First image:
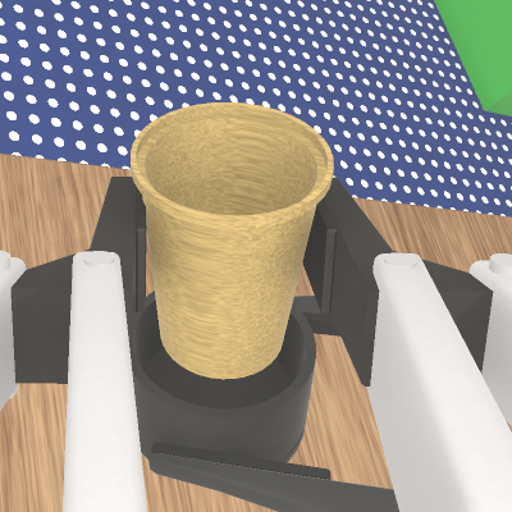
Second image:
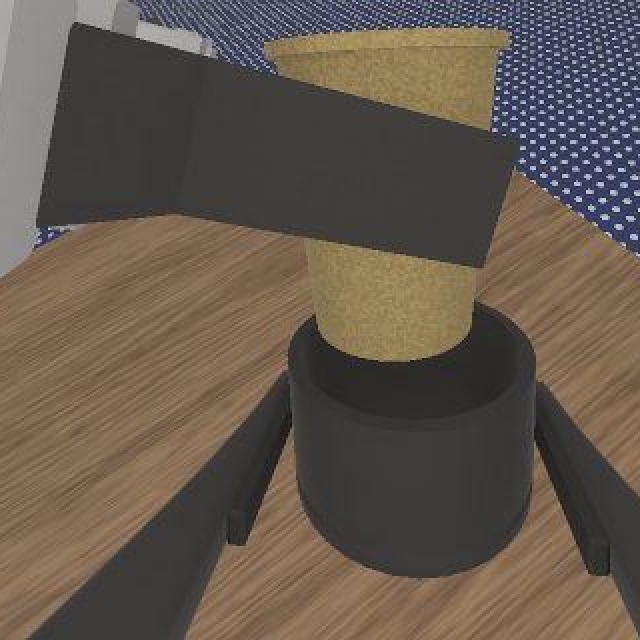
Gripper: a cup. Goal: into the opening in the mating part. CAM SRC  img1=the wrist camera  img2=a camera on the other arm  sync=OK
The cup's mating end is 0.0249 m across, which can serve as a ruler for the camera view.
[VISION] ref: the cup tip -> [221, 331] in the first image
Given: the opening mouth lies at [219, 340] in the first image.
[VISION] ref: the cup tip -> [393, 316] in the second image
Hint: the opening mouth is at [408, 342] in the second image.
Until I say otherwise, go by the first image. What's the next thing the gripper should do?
It's lined up and straight, so guide it straight in.
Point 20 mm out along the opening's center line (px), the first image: [223, 268]
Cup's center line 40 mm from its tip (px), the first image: [230, 173]
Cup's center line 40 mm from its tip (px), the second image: [385, 67]
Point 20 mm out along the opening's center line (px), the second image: [405, 227]
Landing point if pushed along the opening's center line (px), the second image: [394, 344]
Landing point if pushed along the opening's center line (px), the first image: [220, 348]
